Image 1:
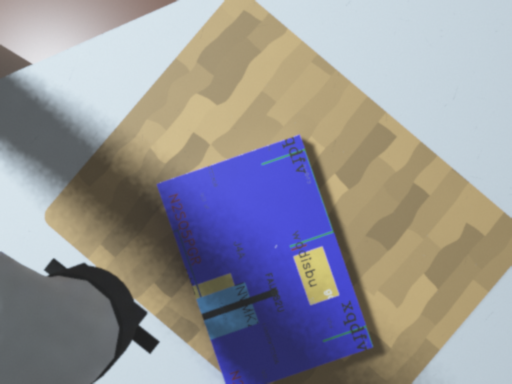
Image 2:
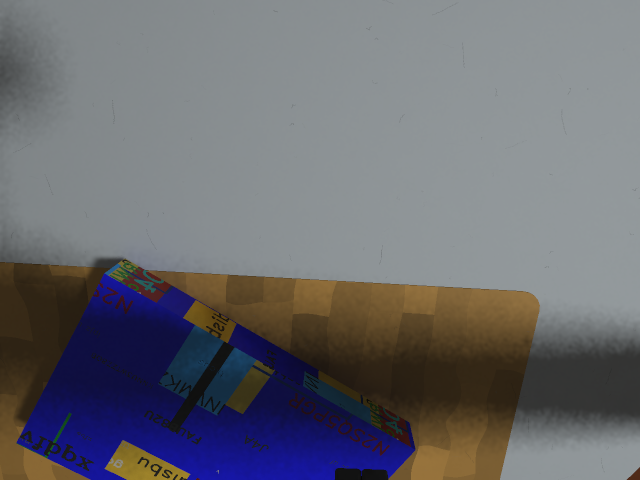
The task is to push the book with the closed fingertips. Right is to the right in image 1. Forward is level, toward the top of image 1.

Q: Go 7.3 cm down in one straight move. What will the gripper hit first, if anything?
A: Nothing
